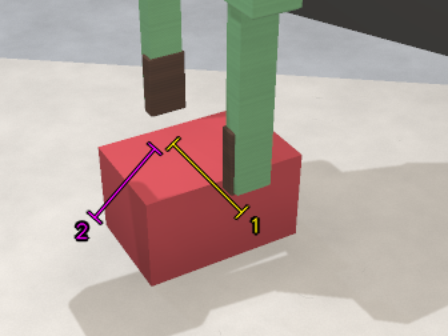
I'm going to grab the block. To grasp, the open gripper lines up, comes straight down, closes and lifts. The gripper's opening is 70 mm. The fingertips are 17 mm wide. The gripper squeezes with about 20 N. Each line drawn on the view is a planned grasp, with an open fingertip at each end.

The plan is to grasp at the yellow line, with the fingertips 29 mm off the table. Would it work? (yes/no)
yes
